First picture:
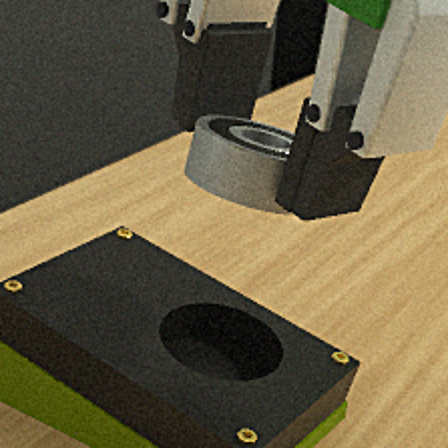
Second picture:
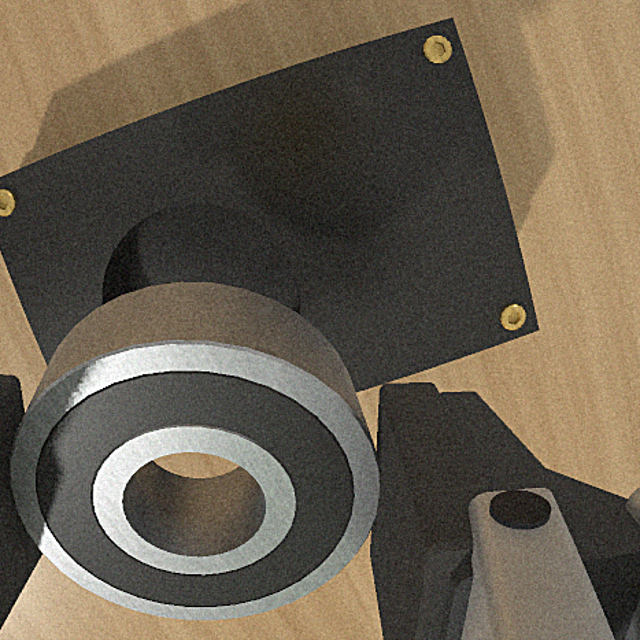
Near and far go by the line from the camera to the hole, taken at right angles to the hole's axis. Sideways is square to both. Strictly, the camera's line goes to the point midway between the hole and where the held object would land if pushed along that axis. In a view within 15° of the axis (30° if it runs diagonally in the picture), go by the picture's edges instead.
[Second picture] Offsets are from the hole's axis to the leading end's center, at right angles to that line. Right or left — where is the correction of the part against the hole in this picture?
Left
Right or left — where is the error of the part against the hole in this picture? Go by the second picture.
Right
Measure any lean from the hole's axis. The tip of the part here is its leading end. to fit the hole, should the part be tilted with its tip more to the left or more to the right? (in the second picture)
right
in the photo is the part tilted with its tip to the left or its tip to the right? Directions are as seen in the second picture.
left
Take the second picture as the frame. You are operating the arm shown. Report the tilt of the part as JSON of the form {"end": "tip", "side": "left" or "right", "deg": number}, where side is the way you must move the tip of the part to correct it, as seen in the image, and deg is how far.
{"end": "tip", "side": "right", "deg": 9.0}
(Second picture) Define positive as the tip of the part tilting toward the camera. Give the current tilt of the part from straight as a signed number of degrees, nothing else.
4.9
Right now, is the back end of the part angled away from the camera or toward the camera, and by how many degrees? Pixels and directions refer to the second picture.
Away from the camera, 4.9 degrees
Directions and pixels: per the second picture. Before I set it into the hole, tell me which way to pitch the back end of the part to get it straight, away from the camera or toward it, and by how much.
Toward the camera by 4.9°
